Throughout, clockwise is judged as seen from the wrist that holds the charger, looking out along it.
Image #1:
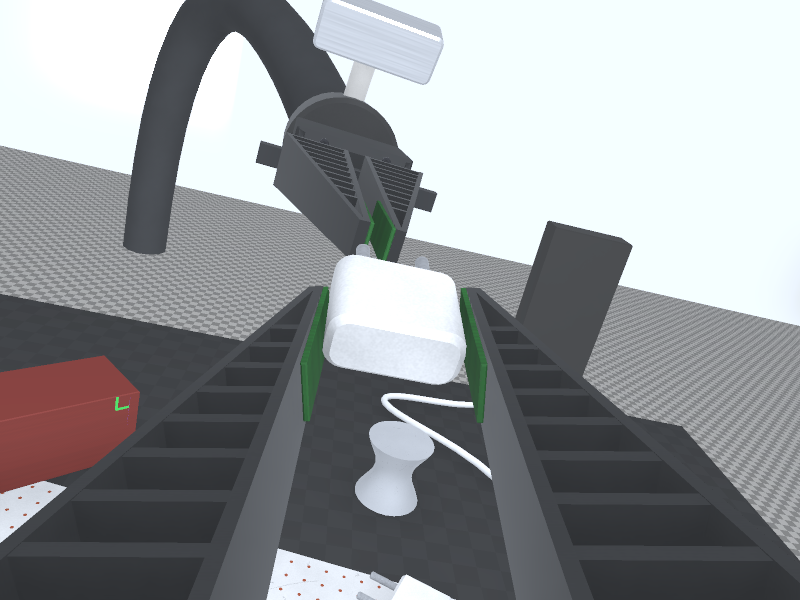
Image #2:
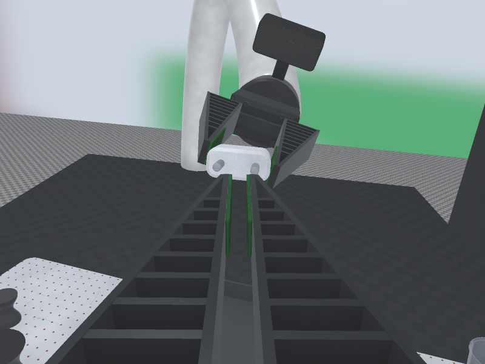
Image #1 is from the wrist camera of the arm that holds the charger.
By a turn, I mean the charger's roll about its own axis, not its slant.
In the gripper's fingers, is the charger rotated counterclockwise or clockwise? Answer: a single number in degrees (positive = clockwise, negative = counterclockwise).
14
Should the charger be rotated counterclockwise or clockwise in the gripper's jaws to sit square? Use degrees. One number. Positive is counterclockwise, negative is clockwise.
14
